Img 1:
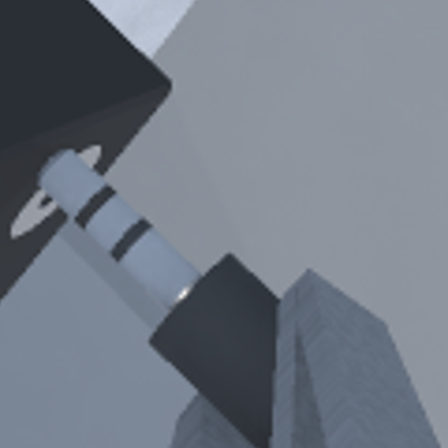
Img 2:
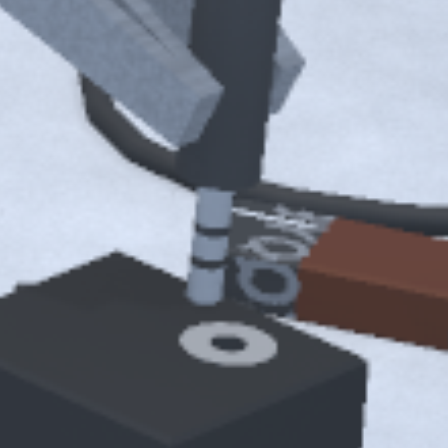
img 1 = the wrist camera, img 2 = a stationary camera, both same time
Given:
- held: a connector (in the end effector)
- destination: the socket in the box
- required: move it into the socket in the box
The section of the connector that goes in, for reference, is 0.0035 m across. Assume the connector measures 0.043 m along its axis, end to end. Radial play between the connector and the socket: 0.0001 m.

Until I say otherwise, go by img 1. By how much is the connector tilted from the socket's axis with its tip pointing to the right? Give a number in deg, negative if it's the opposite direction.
-1
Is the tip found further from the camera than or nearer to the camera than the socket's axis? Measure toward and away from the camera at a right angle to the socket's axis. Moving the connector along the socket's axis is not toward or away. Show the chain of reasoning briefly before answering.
Img 1: tip at (50, 162), socket at (56, 190)
Img 2: tip at (203, 300), socket at (228, 343)
Let g be the gap along the axis, d the offset away from img 1's camera, and s the offset to the right in img 1
s ≈ 1.1 mm
In img 1 it looks -1.7 mm out along the axis: 0.98 g + 0.2 d = -1.7
In img 2 it looks 4.0 mm out along the axis: 0.91 g - 0.38 d + 0.17 s = 4.0
Solving: g = 0.2 mm, d = -9.5 mm
Answer: Nearer
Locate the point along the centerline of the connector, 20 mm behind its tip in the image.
(251, 357)
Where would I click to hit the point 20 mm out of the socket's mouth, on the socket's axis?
(241, 378)
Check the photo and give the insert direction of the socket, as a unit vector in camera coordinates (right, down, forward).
[-0.72, -0.65, 0.24]
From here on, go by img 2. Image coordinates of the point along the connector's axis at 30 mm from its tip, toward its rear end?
(235, 23)
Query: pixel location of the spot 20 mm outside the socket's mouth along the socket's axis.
(243, 155)
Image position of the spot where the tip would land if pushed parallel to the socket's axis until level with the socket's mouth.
(202, 302)
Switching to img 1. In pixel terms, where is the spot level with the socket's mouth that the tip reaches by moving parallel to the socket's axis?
(48, 160)
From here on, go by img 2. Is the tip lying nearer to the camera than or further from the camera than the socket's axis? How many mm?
Further, 9.2 mm
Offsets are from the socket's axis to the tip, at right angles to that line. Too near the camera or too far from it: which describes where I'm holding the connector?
Too far from it.
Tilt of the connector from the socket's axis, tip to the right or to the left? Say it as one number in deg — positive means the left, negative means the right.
2
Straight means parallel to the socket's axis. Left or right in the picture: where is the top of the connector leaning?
Right
